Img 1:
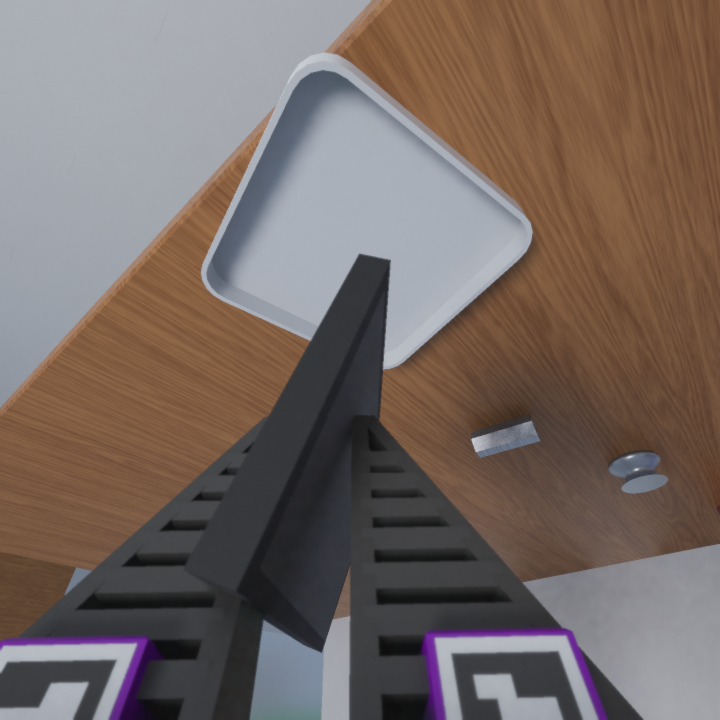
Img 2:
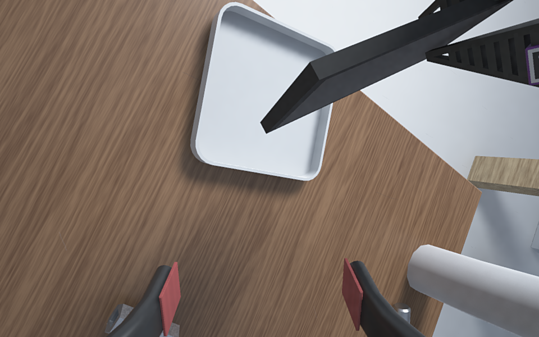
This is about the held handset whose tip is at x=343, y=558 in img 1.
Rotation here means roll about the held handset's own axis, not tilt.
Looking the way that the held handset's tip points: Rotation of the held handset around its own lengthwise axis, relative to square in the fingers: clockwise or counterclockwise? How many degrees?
Clockwise, 20 degrees

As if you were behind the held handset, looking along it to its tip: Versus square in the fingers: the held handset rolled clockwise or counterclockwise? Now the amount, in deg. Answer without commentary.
Clockwise, 20 degrees

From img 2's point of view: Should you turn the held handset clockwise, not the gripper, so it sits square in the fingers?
Yes

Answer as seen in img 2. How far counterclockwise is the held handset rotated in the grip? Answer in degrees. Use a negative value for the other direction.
20
